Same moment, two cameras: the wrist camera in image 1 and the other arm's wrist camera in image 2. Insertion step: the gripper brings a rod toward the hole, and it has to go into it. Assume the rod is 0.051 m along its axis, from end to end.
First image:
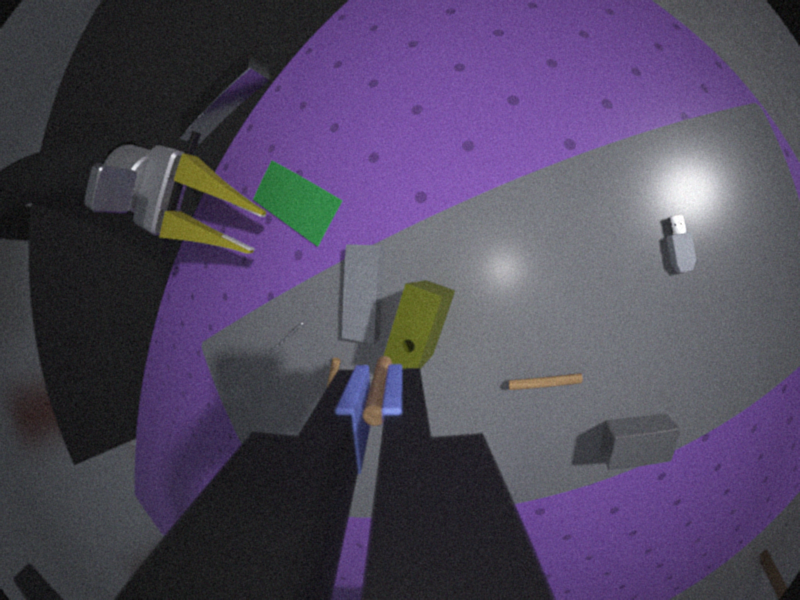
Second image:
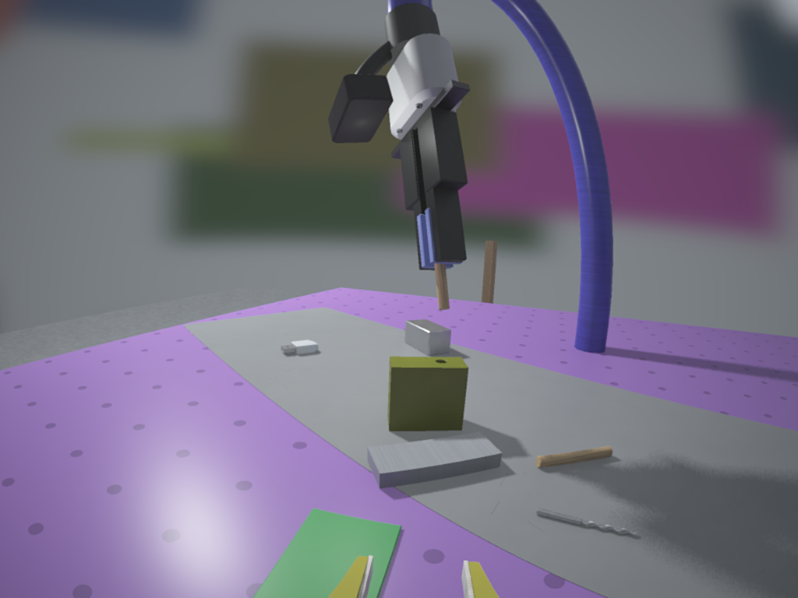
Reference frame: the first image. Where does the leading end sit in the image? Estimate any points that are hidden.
(384, 363)
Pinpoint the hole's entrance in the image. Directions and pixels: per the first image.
(408, 346)
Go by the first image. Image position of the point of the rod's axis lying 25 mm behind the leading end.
(380, 383)
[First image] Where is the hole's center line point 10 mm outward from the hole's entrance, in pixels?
(402, 350)
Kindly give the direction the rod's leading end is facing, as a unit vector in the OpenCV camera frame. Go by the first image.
[0.03, -0.14, 0.99]
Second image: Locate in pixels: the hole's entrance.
(441, 361)
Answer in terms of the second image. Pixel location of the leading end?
(444, 309)
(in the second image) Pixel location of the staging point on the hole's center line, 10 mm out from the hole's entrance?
(442, 346)
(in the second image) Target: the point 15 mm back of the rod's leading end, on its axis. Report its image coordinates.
(441, 285)
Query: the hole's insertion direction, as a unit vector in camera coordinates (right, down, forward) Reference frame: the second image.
[-0.04, 0.99, 0.17]
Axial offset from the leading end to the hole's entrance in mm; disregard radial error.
34.2 mm
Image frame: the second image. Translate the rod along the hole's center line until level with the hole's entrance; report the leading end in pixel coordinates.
(440, 361)
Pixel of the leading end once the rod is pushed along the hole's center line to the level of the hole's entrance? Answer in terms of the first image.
(407, 345)
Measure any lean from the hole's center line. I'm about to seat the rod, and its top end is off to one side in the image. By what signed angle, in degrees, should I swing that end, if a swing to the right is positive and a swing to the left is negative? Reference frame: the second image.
9°
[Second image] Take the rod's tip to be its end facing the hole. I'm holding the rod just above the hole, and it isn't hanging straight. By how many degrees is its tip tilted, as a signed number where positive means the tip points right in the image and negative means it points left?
9°
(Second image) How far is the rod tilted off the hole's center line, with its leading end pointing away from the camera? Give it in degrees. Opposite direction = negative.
-17
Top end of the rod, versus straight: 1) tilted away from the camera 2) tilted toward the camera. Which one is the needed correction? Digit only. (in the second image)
2
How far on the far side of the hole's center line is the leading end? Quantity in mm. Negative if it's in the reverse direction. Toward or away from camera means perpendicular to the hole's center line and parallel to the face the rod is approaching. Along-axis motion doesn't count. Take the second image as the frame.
-0.4
